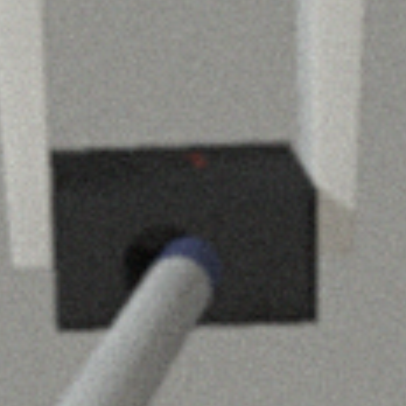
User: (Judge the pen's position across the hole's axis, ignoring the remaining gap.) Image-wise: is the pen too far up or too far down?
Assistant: Too far up
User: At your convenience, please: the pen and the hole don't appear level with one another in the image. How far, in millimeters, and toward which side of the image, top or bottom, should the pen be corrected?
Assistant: Toward the bottom, 1 mm
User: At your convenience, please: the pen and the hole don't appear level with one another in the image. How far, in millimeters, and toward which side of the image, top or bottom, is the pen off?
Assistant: Toward the top, 1 mm
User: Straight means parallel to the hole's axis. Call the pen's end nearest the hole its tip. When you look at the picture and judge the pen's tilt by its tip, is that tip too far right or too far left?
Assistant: The tip is too far right.
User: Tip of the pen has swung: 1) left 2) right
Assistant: 2
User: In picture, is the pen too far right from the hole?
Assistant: Yes
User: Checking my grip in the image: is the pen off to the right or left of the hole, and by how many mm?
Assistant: Right, 3 mm
